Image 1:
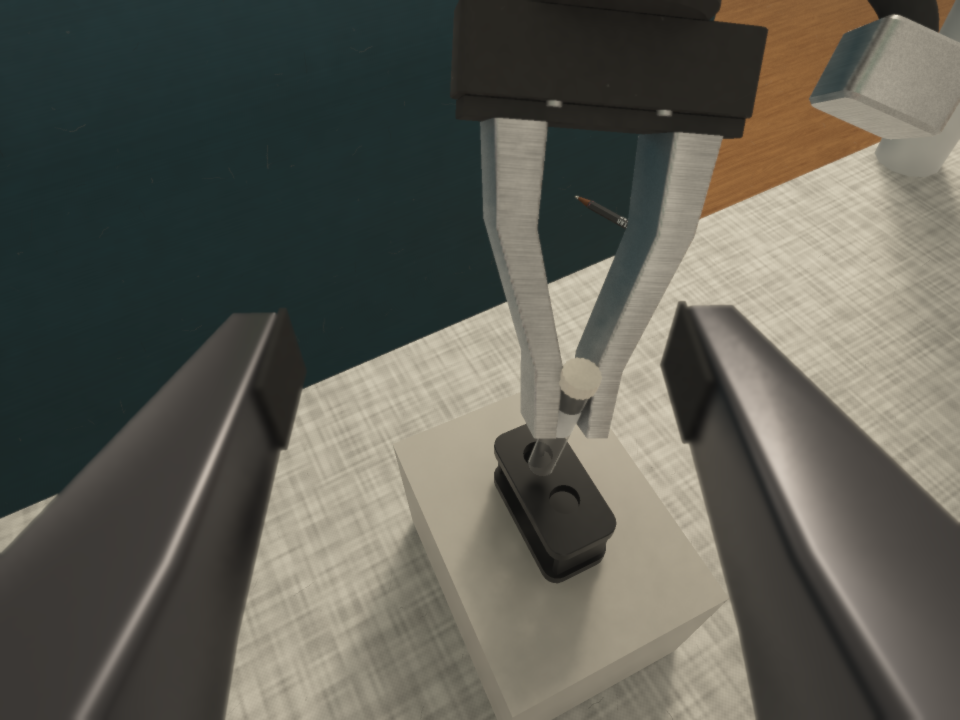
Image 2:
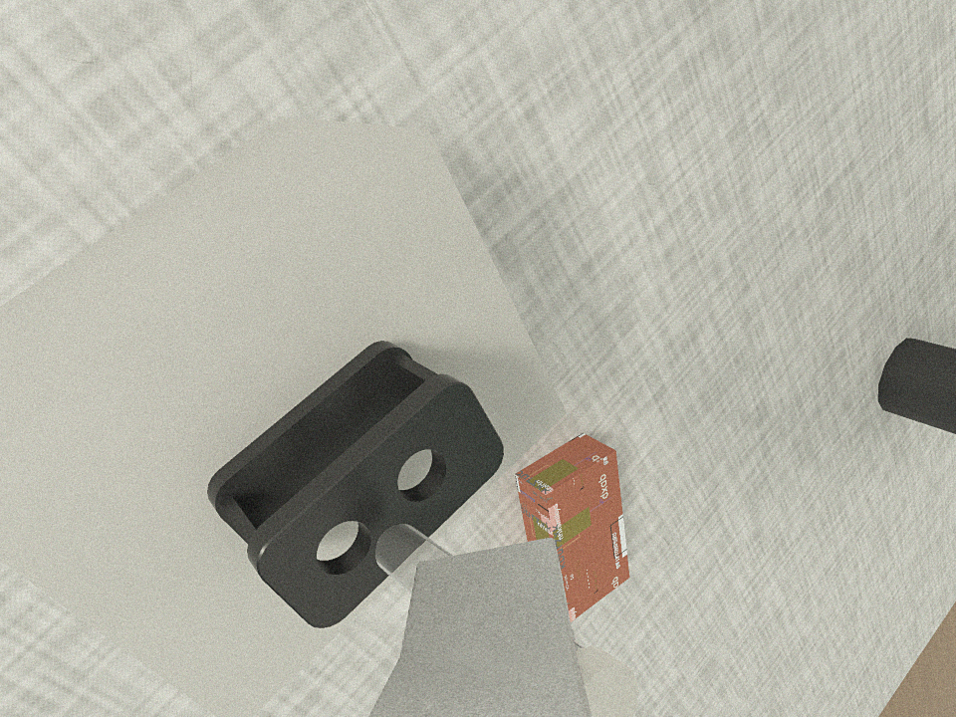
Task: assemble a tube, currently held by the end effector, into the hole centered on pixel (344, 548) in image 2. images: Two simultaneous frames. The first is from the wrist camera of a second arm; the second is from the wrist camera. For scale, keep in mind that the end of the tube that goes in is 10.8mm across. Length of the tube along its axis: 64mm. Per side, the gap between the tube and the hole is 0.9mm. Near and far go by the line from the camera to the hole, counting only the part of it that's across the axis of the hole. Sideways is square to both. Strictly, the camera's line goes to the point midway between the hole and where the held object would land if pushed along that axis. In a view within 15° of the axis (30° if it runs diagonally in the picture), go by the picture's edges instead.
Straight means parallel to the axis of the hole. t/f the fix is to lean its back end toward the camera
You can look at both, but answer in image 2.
false
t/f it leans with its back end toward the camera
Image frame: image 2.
true
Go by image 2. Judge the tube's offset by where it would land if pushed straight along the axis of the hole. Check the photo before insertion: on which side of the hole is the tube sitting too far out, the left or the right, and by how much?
The right, 7.9 mm
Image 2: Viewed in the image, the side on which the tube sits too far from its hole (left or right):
Right
